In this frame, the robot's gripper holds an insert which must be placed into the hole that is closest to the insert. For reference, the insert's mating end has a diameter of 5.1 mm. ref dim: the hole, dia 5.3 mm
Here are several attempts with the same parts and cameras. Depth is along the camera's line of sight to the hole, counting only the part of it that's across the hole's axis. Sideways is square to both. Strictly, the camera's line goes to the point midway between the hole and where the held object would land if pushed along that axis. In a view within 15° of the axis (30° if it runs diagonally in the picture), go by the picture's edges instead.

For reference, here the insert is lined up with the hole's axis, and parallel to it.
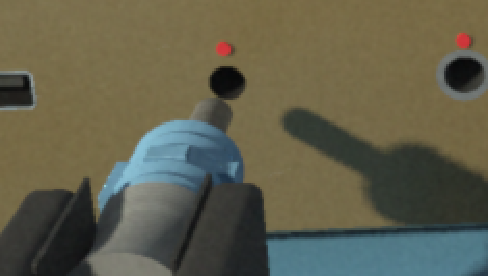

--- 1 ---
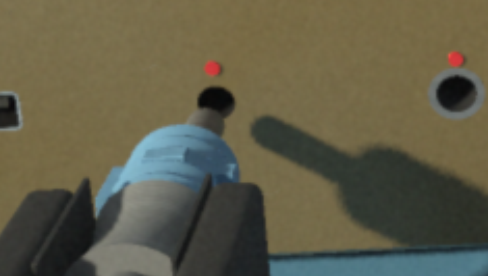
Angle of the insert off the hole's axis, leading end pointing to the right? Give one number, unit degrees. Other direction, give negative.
0
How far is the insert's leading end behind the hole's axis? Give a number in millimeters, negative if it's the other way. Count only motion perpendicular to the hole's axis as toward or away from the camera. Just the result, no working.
0
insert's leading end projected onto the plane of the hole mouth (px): (215, 103)

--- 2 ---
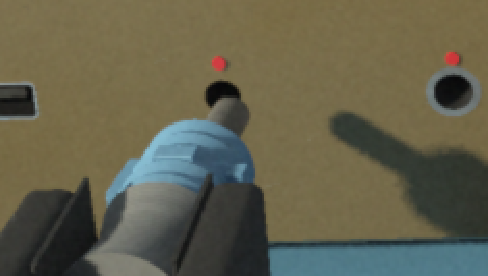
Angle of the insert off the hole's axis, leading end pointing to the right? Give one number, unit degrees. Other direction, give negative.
3
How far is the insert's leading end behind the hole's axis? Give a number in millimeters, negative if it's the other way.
-5
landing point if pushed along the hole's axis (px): (251, 72)

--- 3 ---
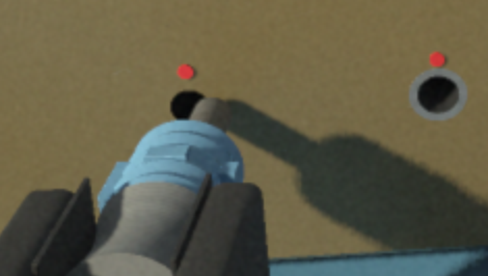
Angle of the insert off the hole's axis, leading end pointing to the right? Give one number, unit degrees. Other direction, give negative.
2
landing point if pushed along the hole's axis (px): (216, 106)

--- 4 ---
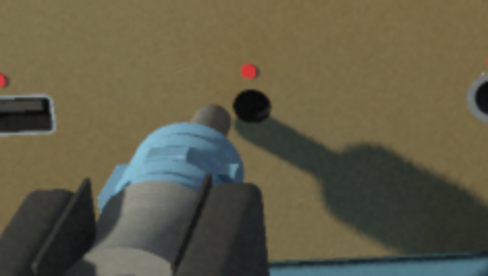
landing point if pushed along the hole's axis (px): (219, 106)

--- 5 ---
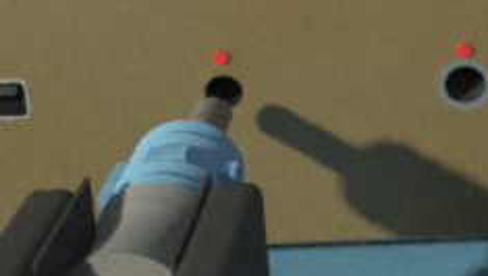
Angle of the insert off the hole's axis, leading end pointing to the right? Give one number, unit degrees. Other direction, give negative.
0
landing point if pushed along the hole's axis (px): (223, 92)

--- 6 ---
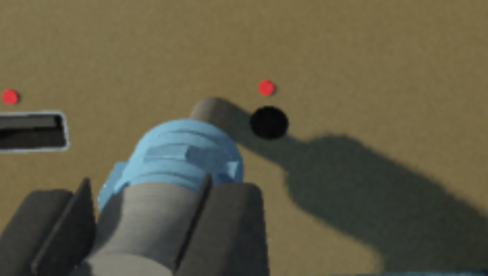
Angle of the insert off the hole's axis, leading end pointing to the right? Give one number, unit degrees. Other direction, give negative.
0
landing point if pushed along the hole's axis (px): (213, 111)

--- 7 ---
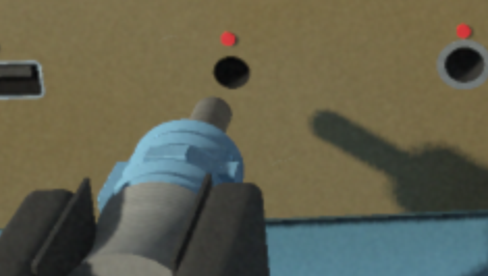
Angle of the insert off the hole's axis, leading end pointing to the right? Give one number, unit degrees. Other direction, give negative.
0
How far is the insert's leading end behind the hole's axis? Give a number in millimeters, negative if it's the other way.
0
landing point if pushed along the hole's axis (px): (231, 72)
